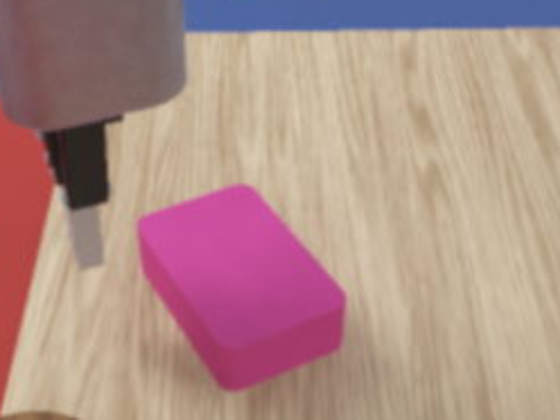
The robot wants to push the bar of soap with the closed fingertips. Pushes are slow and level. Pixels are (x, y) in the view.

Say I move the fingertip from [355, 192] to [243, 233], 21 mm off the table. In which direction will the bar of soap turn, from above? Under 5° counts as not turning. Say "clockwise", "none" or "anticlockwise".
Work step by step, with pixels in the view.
In the view, it goes mostly left.
The center of mass is at [237, 281]. Projected to the push's height, it's at [236, 266].
The push's line passes above the center of mass.
Pushing left, above the center of mass, turns it counterclockwise.
Answer: anticlockwise
